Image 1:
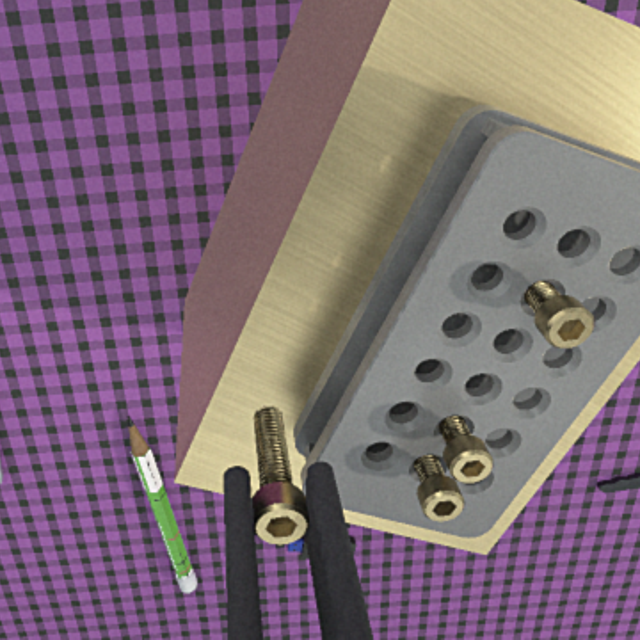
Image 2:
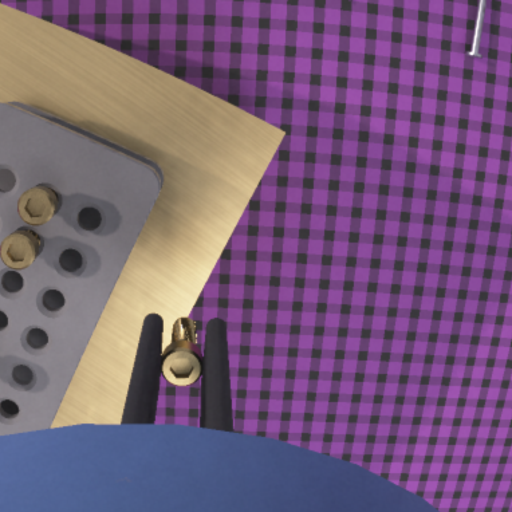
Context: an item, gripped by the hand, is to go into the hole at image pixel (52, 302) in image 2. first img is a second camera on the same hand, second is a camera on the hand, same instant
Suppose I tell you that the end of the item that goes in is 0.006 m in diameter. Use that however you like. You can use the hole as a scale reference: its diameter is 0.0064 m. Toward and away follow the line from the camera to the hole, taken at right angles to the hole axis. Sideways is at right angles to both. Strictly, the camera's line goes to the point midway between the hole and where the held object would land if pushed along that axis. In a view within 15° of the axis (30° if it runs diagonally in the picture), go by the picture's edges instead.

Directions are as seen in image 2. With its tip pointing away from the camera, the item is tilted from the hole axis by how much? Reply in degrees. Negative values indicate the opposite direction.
-1
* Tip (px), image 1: (268, 416)
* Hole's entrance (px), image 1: (431, 375)
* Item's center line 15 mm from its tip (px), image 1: (275, 477)
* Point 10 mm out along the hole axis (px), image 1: (447, 408)
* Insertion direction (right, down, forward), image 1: [-0.03, -0.43, 0.90]
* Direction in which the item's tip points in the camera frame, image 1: [-0.03, -0.42, 0.91]
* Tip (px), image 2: (184, 327)
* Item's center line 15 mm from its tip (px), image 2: (182, 350)
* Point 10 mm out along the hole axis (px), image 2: (44, 314)
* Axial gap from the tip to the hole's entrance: 10.5 mm
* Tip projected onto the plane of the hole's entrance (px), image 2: (185, 313)
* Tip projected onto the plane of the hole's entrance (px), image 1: (263, 380)
